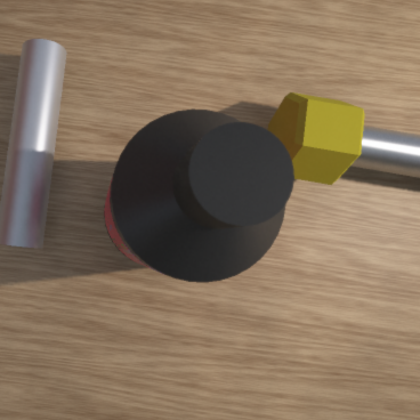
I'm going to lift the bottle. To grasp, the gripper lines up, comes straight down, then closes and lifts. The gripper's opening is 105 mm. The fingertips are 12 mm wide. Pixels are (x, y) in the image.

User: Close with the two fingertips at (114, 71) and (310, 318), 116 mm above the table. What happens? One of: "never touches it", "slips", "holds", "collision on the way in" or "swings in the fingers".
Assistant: holds
